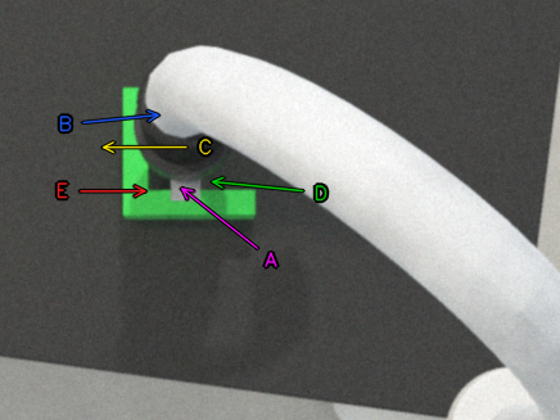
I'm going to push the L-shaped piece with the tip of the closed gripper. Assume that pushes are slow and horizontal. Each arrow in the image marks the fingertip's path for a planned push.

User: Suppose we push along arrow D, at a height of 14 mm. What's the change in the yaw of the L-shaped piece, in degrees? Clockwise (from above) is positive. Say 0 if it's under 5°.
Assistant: 0
